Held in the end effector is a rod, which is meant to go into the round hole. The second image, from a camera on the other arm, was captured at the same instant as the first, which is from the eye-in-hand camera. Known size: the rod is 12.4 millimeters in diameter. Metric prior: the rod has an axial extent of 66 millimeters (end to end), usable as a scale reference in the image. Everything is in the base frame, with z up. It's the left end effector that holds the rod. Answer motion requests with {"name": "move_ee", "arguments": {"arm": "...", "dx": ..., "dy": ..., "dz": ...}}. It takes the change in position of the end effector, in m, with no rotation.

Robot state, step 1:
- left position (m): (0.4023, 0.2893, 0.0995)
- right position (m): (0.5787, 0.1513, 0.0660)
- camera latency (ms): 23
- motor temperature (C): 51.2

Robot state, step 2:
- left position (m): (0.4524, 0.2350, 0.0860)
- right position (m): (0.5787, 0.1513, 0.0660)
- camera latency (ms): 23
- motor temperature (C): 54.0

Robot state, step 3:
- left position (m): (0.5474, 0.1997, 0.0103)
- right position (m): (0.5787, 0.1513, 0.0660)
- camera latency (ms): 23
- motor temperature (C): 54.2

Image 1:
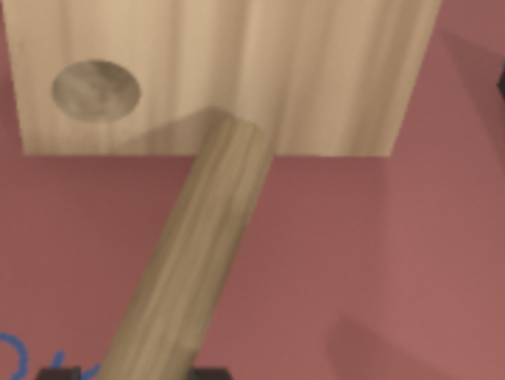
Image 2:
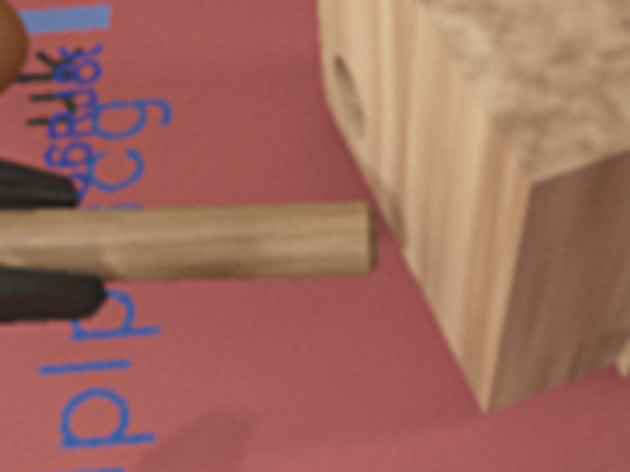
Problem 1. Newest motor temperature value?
54.2 C
